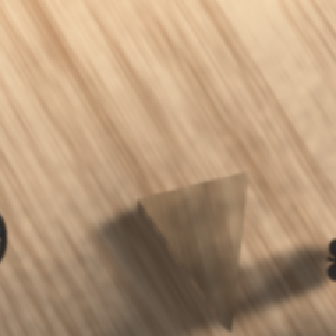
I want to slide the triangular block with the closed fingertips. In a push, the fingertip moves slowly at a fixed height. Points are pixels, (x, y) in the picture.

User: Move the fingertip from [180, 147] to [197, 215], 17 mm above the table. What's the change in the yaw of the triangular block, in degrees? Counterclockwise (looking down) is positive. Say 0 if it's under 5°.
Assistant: 0
